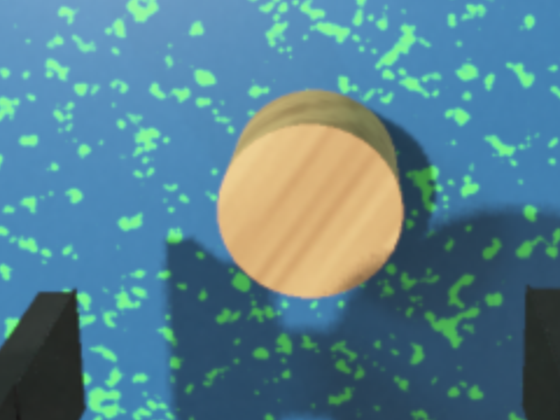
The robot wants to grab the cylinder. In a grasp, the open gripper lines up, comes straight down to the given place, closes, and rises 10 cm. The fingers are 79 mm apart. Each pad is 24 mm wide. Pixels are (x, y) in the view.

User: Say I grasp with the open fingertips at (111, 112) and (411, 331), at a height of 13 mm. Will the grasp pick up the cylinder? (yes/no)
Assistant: yes
